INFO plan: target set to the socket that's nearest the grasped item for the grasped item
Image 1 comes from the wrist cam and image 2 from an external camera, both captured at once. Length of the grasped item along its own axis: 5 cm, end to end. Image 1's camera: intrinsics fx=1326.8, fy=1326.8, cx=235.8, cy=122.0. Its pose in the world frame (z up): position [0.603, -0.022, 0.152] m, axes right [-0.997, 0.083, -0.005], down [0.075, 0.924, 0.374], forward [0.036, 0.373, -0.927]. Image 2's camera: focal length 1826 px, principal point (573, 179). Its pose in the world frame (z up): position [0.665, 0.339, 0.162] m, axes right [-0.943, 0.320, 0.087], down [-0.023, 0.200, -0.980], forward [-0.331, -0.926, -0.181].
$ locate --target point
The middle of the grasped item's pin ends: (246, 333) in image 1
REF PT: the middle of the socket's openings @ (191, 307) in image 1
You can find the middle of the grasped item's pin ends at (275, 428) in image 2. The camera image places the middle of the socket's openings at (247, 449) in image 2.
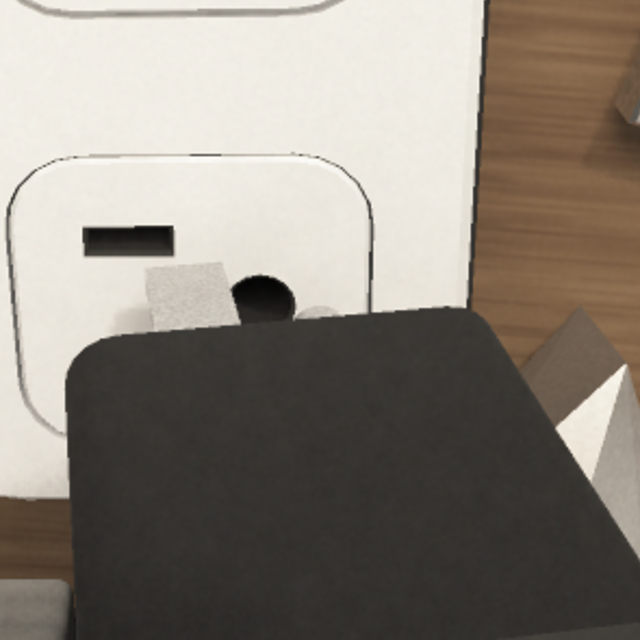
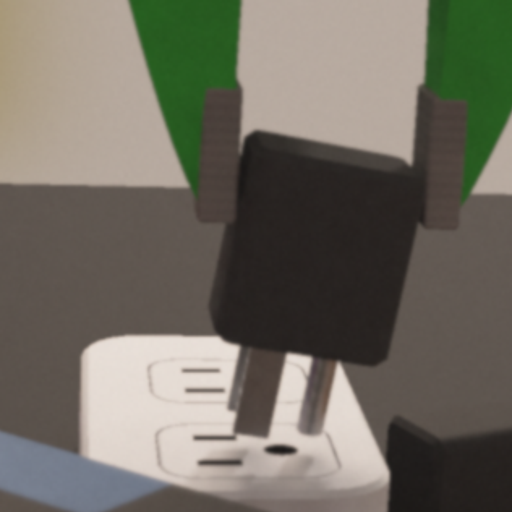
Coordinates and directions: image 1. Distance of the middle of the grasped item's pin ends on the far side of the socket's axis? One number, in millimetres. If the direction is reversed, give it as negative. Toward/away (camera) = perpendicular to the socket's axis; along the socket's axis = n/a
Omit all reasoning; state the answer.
0
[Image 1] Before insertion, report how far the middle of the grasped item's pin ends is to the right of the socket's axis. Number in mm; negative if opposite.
5
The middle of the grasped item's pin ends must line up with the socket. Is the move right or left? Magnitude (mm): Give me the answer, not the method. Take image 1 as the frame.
Left, 5 mm
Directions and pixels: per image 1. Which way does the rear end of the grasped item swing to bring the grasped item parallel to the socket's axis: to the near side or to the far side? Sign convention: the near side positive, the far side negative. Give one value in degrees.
-0.9
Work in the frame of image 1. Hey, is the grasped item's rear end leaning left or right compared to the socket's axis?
Right
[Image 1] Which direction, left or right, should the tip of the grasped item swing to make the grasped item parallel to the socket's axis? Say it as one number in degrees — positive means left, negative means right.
-8.6
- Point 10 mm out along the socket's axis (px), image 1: (186, 371)
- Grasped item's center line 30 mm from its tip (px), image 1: (320, 578)
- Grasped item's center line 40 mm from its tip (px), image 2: (323, 208)
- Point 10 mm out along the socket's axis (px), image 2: (250, 395)
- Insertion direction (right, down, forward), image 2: [-0.09, 0.98, 0.18]
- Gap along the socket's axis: 4 mm
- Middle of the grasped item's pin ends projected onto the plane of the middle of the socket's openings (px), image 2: (274, 450)
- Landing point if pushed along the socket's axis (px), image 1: (246, 309)
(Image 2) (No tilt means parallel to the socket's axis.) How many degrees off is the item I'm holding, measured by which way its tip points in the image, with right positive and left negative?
-8.6°
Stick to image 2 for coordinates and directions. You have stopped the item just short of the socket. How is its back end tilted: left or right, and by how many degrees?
Right, 8.6°
